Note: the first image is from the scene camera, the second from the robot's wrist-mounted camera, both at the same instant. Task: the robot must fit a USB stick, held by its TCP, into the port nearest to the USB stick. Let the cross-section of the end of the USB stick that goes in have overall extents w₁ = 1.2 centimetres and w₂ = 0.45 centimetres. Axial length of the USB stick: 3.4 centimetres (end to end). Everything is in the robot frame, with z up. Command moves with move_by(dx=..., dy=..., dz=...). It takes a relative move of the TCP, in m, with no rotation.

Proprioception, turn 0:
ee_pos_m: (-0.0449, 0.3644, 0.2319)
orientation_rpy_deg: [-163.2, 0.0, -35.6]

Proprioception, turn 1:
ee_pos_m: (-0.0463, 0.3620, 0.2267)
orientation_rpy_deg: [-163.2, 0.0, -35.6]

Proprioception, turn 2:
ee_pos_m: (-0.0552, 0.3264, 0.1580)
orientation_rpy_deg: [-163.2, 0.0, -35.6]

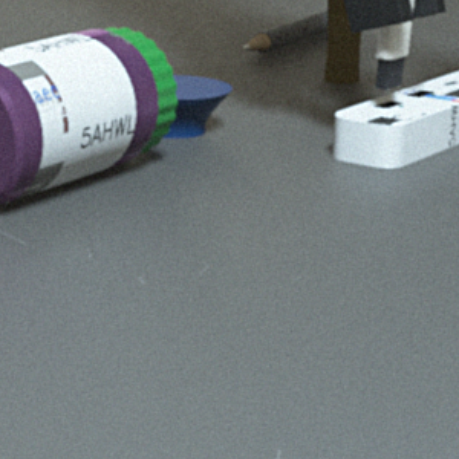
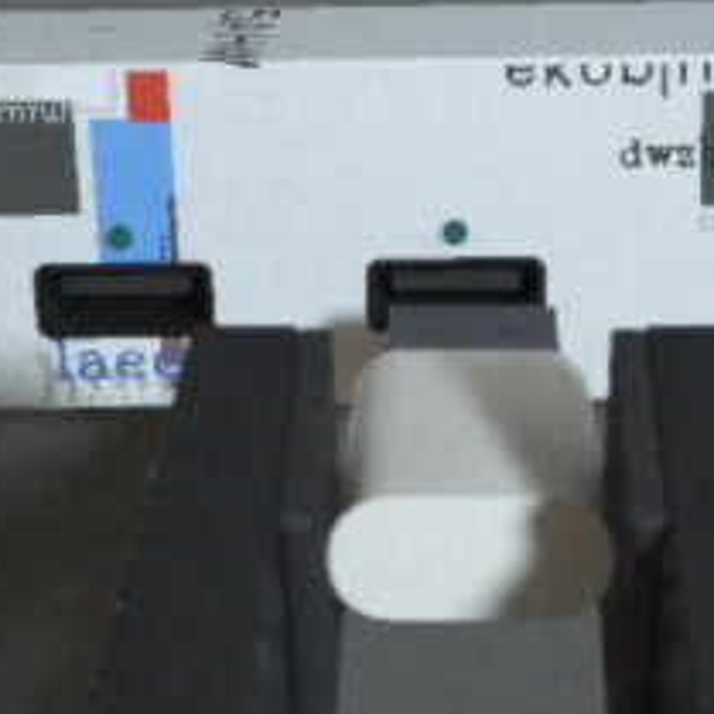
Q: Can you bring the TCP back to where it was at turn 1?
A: move_by(dx=0.0089, dy=0.0356, dz=0.0687)
